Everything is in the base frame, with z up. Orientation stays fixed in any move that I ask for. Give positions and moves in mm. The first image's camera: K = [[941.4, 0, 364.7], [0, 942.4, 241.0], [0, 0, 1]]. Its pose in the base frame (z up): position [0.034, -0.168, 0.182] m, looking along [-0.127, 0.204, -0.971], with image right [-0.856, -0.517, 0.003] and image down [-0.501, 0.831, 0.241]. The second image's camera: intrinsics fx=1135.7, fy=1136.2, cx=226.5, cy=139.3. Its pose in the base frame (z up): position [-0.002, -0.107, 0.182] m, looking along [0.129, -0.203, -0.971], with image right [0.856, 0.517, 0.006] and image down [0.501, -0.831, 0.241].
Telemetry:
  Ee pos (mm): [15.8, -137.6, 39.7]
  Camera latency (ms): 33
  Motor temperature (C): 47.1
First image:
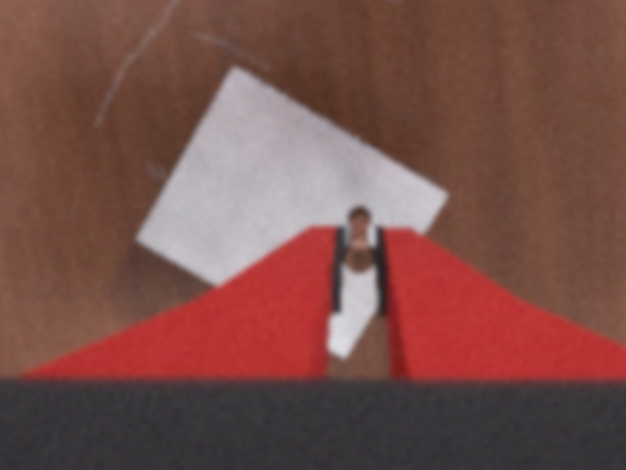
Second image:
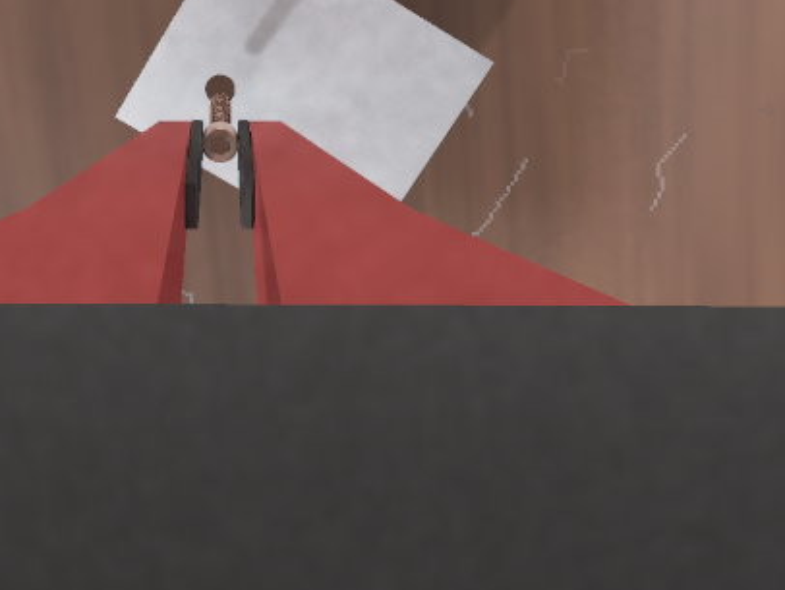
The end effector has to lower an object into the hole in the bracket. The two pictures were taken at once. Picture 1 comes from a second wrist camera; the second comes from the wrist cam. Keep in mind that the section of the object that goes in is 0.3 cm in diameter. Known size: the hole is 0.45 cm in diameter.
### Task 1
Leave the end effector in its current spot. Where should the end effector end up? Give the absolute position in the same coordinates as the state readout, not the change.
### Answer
[15.8, -137.6, 39.7]

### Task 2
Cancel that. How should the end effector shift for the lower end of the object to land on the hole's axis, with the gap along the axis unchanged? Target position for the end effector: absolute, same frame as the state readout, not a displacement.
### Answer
[15.5, -137.1, 39.7]
